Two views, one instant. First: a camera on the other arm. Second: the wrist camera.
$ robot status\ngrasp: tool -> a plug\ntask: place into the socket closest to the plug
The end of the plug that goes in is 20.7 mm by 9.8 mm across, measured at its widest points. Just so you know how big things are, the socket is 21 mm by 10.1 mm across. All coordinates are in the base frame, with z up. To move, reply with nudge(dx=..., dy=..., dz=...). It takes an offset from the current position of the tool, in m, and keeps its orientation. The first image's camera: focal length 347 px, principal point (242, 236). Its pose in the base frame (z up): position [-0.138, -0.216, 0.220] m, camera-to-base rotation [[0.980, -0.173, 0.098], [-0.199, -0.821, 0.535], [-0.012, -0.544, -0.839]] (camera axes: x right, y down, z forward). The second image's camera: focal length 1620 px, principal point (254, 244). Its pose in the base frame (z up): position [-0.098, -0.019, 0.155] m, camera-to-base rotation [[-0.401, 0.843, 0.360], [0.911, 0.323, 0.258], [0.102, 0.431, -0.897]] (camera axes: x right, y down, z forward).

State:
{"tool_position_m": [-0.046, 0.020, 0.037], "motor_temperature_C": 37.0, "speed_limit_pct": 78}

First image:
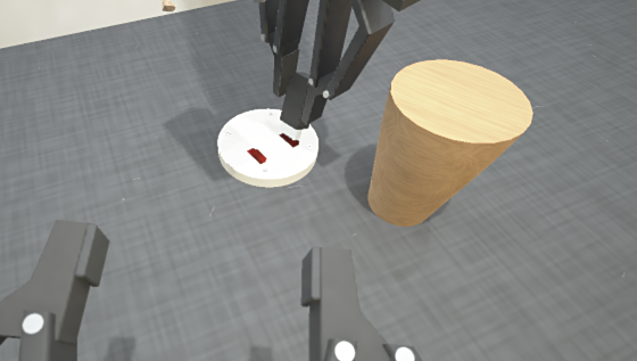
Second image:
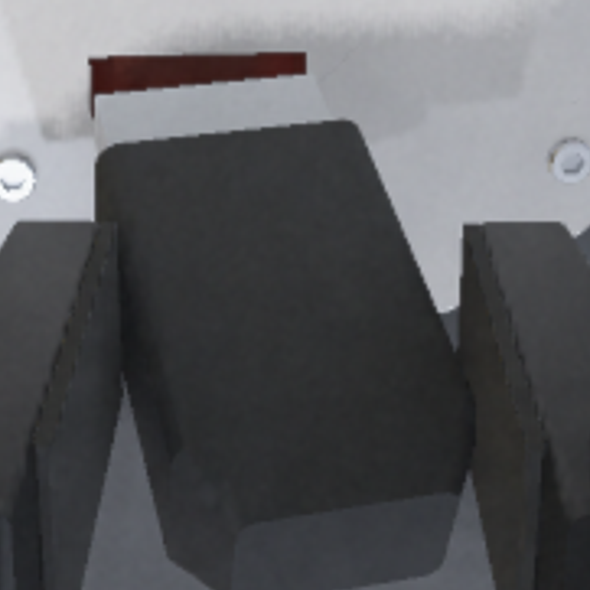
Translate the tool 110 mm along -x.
nudge(dx=-0.110, dy=0.000, dz=0.000)
